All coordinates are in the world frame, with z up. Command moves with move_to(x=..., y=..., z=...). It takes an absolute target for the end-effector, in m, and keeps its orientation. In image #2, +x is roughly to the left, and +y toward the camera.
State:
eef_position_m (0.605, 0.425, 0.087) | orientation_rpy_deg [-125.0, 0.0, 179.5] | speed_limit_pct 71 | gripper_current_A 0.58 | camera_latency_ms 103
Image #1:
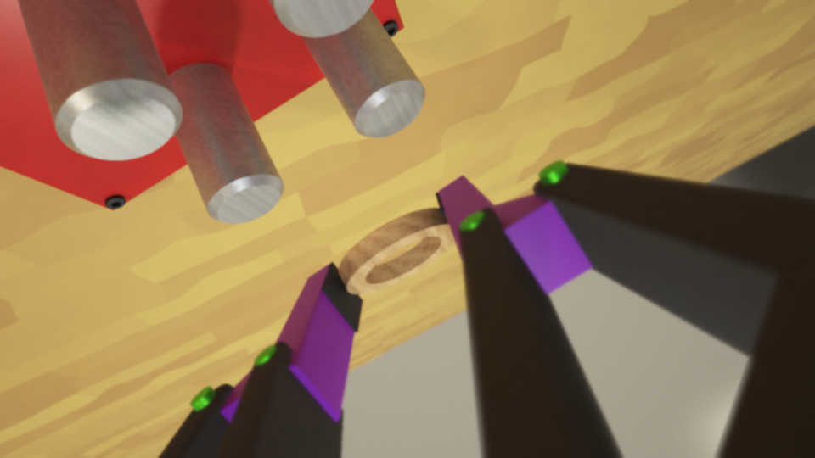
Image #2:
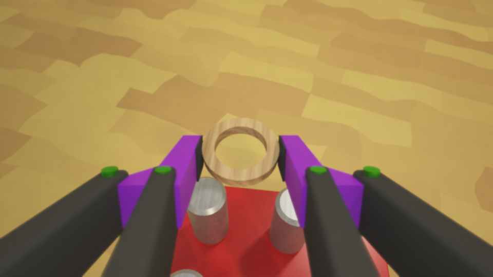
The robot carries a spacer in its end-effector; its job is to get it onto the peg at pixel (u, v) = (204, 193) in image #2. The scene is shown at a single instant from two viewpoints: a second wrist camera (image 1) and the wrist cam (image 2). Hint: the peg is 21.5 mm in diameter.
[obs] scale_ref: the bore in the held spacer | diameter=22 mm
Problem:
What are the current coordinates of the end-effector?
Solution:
(0.605, 0.425, 0.087)
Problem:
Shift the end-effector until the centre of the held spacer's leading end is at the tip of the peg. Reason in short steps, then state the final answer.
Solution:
Now at (0.605, 0.425, 0.087)
Move by (0.018, 0.004, -0.029)
x: 0.605 + 0.018 = 0.623
y: 0.425 + 0.004 = 0.429
z: 0.087 - 0.029 = 0.058
Answer: move_to(x=0.623, y=0.429, z=0.058)
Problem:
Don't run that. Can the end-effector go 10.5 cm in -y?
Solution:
move_to(x=0.605, y=0.320, z=0.087)
